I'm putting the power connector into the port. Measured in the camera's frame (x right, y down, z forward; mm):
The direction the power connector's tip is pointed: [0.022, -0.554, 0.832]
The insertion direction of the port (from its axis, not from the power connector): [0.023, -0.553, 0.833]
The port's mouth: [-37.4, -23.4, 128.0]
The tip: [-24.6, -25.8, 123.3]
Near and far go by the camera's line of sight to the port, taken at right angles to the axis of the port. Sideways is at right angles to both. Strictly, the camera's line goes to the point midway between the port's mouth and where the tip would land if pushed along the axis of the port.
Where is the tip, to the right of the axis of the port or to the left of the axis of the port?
right
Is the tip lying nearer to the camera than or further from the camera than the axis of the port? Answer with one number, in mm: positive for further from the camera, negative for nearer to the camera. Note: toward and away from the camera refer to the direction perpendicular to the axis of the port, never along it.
-11.2
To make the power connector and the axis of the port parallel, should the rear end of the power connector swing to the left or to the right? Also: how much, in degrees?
0°
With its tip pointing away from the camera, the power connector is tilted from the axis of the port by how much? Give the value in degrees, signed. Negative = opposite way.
0
